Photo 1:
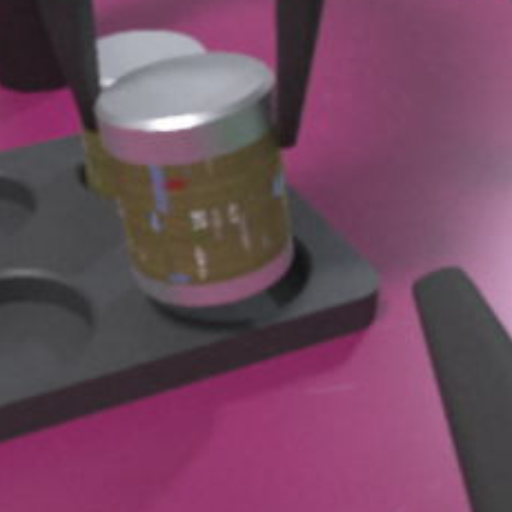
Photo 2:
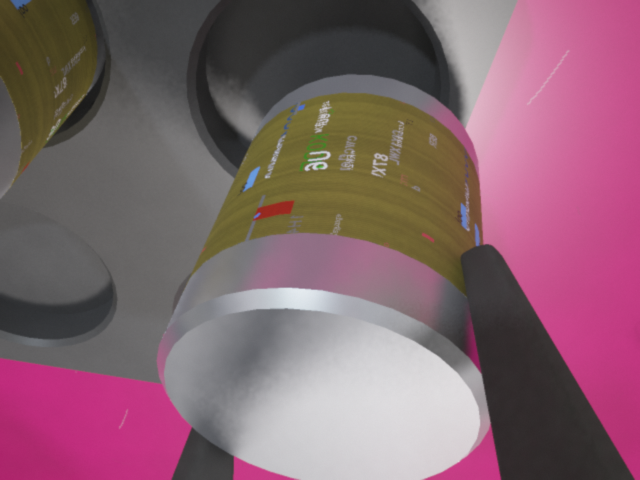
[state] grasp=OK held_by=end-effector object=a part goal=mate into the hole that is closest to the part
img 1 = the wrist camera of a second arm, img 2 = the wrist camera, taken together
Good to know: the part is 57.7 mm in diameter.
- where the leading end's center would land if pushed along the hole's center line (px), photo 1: (213, 292)
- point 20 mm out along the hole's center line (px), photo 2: (312, 141)
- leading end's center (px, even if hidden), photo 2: (362, 175)
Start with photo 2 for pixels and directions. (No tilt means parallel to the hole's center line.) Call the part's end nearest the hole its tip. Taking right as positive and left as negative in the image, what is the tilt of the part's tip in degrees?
7°
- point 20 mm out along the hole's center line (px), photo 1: (223, 220)
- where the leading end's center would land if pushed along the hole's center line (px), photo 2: (361, 148)
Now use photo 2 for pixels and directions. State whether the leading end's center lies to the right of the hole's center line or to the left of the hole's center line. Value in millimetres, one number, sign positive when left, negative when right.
-12.3
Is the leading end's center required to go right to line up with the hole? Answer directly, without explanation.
no
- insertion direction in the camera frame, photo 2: [0.04, -0.63, 0.78]
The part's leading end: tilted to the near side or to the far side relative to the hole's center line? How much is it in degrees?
4° to the near side
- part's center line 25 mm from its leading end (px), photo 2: (349, 241)
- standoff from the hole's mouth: 13.6 mm
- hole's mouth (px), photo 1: (224, 264)
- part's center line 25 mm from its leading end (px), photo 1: (202, 202)
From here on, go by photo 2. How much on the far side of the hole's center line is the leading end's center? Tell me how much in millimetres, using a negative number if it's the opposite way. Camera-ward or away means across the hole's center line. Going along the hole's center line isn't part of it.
13.2
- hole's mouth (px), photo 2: (317, 102)
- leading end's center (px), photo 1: (213, 263)
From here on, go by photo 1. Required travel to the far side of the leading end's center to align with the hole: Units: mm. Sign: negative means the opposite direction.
17.6
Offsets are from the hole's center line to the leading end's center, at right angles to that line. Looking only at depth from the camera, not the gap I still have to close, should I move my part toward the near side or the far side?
Toward the far side.
